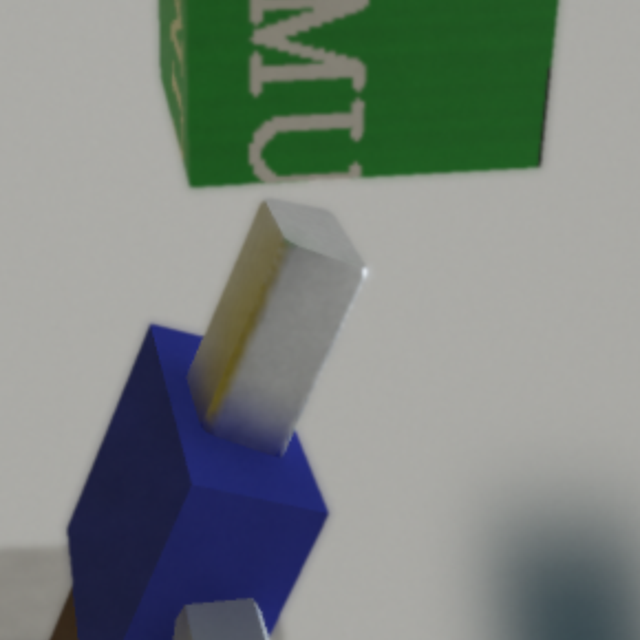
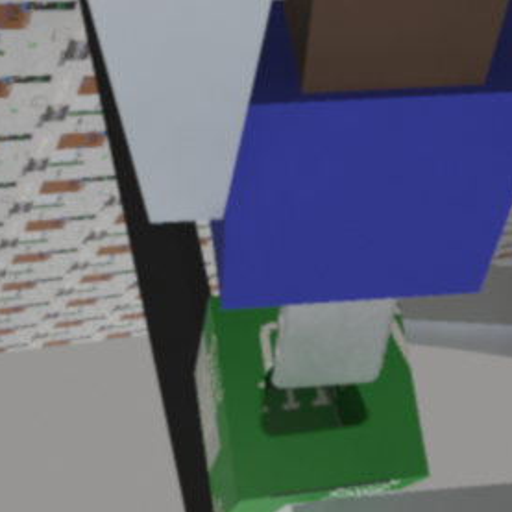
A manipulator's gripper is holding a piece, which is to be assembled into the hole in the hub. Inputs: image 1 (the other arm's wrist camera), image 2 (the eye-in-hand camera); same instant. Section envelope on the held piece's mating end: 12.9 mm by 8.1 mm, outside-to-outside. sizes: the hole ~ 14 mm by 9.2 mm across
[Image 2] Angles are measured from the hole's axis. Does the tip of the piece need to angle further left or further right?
Further left

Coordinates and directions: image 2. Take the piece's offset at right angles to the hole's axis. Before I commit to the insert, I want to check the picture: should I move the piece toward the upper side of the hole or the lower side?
Move it toward the lower side in the picture.

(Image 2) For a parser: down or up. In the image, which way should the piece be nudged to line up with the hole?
down

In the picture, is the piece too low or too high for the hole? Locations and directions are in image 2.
It's too high in the picture.

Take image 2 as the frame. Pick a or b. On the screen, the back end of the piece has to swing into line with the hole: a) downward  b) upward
a

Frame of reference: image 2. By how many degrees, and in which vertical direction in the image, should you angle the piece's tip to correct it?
21.6° up

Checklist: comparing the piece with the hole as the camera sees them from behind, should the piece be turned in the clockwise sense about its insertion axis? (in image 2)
No
